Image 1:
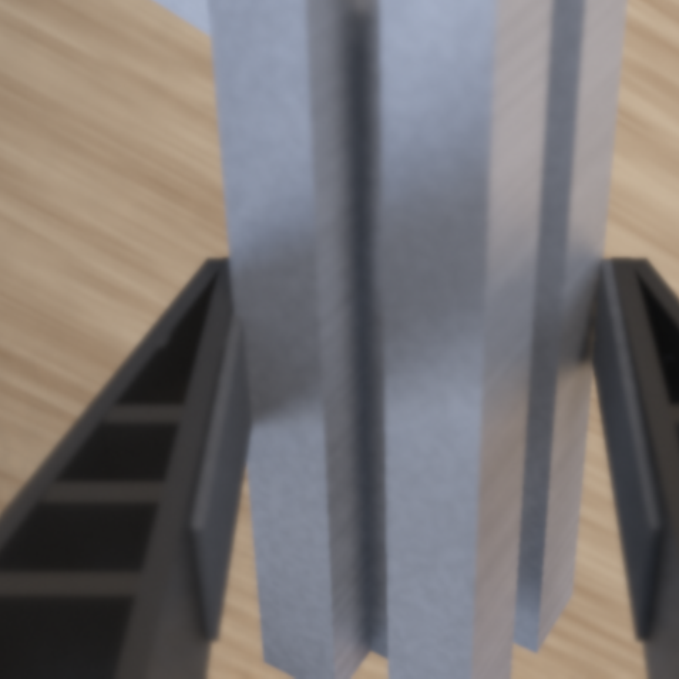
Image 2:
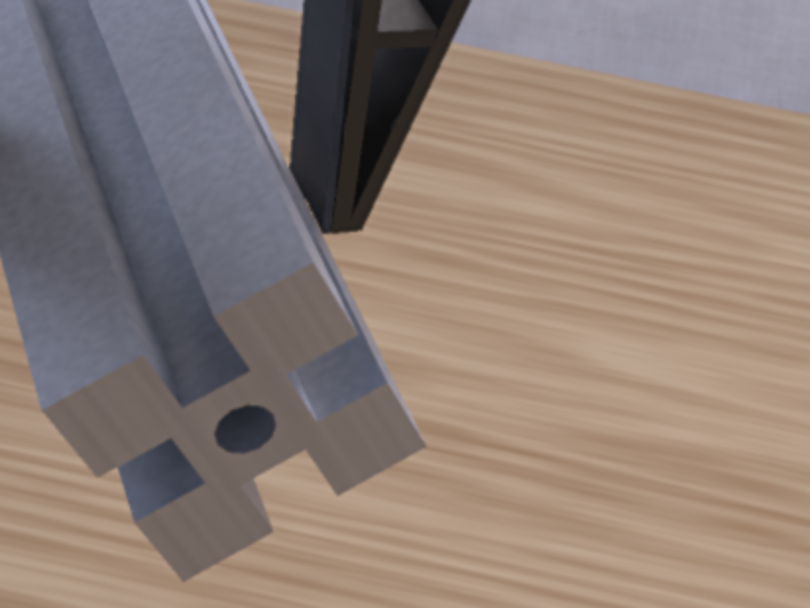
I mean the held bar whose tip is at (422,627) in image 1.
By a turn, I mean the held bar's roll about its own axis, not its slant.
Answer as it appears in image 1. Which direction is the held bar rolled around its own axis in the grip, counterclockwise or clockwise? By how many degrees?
clockwise, 29.7°
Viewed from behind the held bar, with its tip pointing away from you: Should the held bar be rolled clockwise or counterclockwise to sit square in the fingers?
counterclockwise
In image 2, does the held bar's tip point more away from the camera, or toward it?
toward
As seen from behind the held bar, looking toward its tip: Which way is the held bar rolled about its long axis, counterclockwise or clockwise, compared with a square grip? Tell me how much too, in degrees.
clockwise, 29.7°
